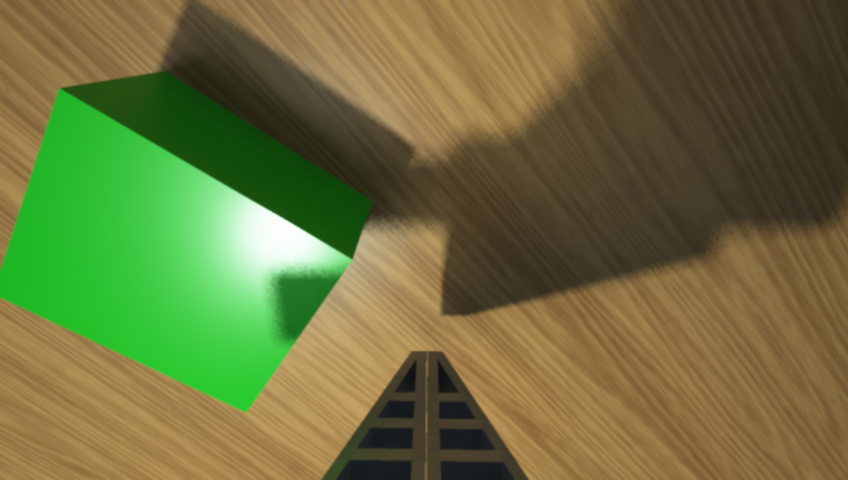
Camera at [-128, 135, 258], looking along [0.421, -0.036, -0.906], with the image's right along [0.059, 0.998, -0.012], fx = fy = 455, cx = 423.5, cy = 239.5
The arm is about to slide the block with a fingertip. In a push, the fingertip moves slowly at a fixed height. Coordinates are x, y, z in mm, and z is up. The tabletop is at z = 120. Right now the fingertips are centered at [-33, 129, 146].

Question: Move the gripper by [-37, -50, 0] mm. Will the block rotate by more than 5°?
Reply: No
